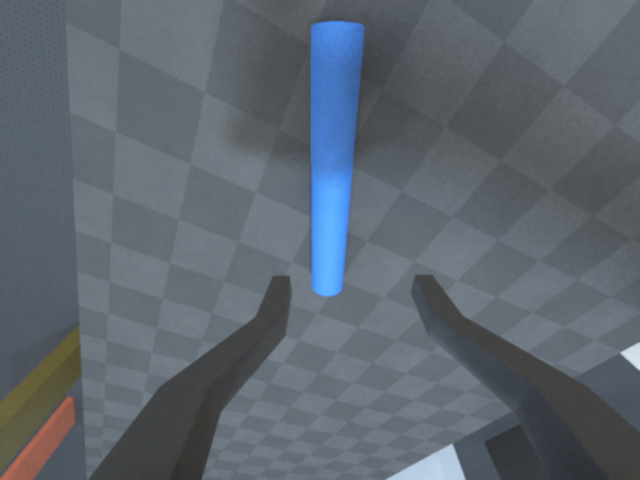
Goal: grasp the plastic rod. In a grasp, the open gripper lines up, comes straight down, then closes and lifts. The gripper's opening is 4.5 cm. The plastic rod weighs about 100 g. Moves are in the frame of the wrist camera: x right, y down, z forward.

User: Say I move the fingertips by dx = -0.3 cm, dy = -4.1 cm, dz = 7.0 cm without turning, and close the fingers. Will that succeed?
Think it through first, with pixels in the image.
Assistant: Open fingertips: [298, 202] and [367, 202]
Their height above the table: 3.5 cm
Way in: clear.
Between the pads: nothing. They close 0.6 cm short of it.
Answer: No.

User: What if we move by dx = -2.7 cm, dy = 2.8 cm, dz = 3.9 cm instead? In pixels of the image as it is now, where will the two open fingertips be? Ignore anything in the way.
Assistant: [247, 324] and [332, 324]

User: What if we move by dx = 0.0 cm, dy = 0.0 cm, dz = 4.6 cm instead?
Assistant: [300, 270] and [381, 269]

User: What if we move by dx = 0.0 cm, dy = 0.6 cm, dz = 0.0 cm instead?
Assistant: [291, 301] and [412, 300]

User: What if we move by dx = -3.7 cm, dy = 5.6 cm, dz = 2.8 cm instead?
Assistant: [222, 389] and [314, 389]
